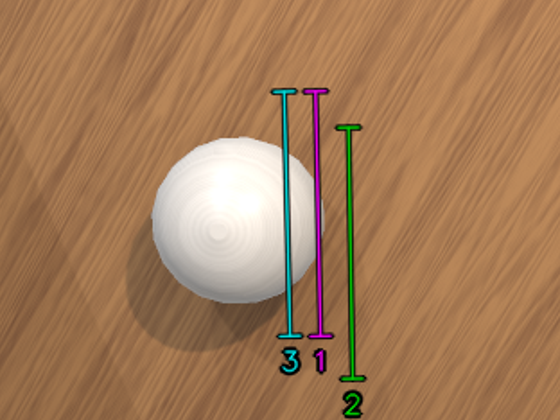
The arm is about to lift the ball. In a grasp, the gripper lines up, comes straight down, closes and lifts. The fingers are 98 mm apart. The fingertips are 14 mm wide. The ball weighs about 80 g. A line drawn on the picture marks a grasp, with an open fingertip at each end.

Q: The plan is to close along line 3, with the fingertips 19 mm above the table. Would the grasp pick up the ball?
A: Yes
